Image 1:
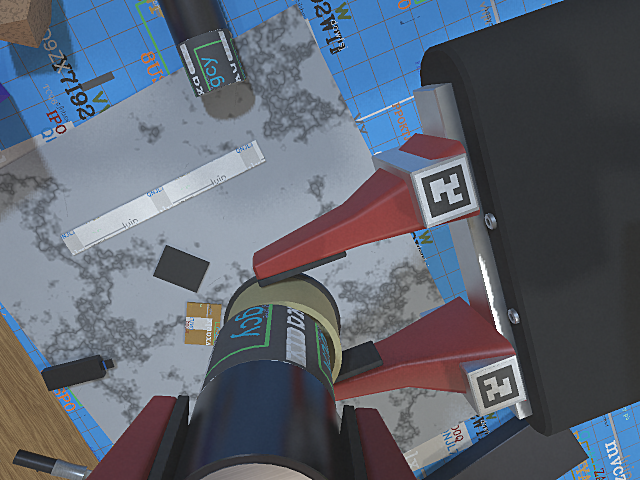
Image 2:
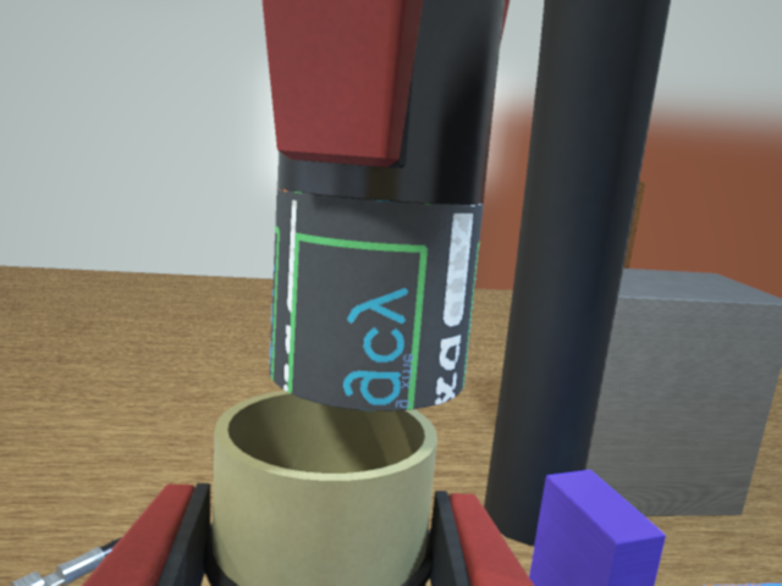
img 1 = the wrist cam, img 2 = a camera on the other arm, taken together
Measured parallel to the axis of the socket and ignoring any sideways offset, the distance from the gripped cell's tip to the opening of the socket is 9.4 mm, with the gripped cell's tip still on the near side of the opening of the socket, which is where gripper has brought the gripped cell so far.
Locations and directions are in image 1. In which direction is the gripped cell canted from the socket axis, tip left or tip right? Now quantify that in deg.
0°
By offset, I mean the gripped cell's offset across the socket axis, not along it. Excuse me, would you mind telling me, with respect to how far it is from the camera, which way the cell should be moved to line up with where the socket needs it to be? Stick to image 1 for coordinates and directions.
Farther from the camera
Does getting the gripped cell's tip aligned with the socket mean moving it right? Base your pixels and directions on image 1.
Yes
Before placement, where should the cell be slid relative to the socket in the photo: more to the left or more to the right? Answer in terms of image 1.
It should be slid more to the right.
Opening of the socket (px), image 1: (280, 357)
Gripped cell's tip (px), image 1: (271, 356)
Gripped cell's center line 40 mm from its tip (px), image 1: (263, 452)
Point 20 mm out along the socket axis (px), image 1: (279, 395)
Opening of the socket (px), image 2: (328, 426)
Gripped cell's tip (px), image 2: (367, 375)
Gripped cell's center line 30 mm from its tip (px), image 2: (380, 198)
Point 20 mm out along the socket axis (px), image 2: (335, 313)
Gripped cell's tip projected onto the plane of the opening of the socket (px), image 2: (363, 426)
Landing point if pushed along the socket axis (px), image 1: (272, 341)
